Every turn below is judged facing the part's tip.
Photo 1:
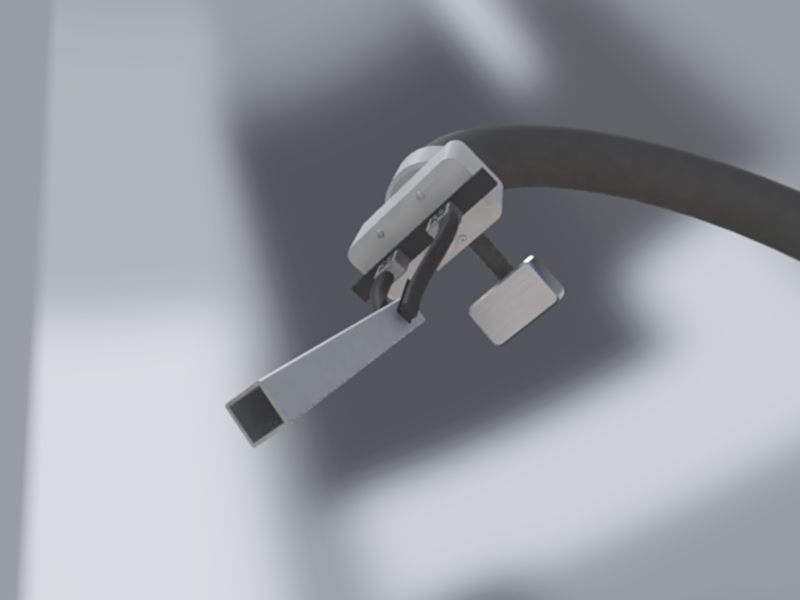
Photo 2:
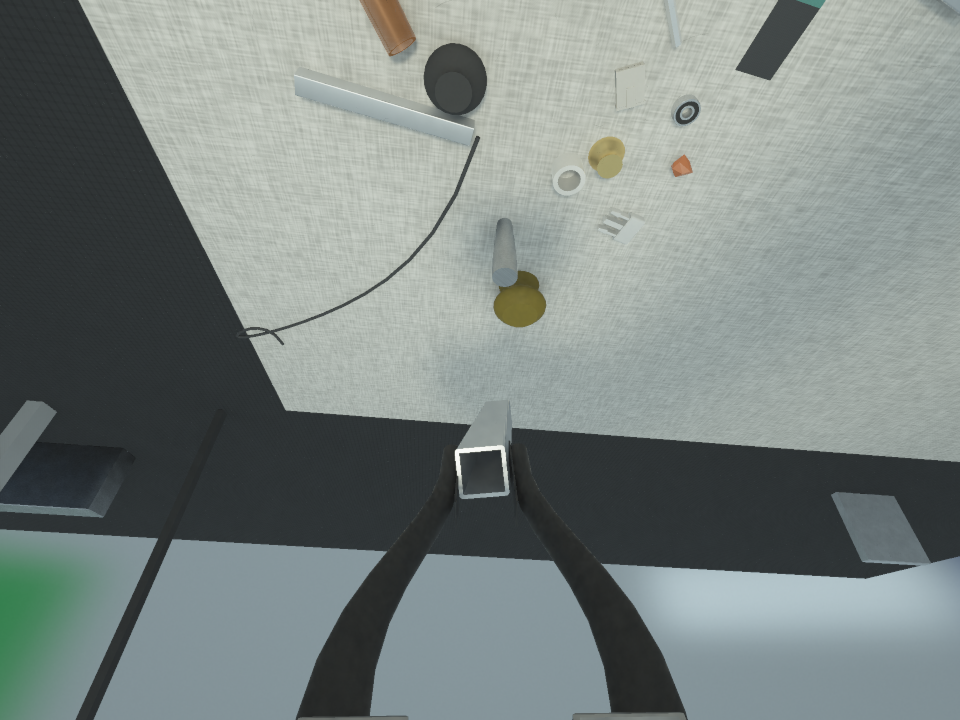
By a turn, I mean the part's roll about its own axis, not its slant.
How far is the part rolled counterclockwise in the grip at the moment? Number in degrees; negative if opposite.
-5

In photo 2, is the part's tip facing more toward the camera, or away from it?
Away
